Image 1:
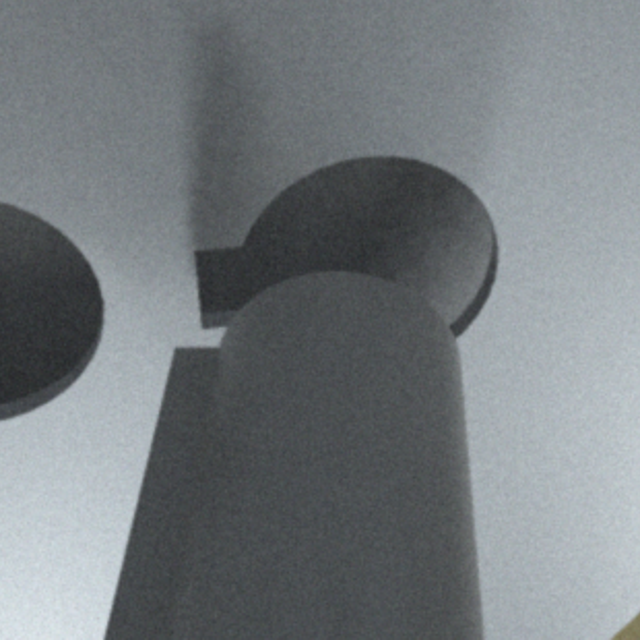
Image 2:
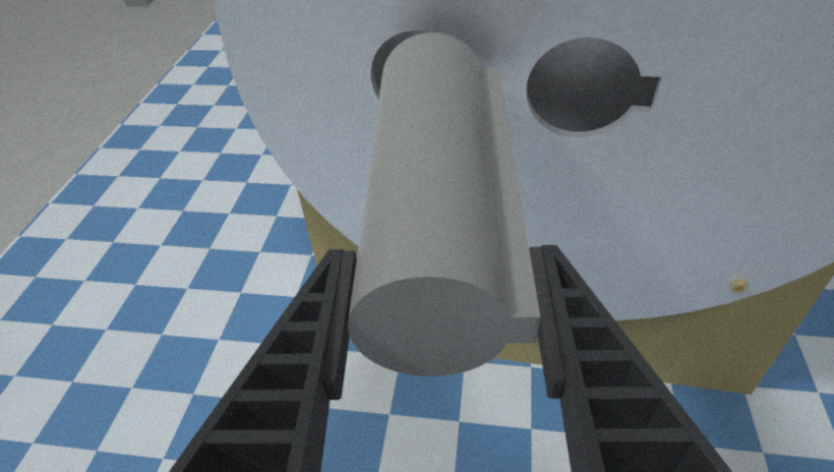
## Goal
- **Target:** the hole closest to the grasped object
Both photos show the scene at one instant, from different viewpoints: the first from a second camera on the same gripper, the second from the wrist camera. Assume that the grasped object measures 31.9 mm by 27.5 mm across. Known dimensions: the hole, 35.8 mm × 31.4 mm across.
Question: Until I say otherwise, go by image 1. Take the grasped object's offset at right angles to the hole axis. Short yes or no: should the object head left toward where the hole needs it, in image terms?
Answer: No

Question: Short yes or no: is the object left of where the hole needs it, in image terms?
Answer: Yes

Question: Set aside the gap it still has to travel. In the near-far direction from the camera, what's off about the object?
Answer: It's too far from the camera.

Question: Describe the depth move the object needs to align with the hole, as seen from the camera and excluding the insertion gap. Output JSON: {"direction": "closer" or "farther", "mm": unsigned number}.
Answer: {"direction": "closer", "mm": 5}

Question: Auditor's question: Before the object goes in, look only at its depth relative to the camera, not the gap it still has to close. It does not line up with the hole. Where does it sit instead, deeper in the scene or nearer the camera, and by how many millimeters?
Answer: Deeper in the scene, 5 mm

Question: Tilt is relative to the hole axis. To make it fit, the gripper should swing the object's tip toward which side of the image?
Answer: Left

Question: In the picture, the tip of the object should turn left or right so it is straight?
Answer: left
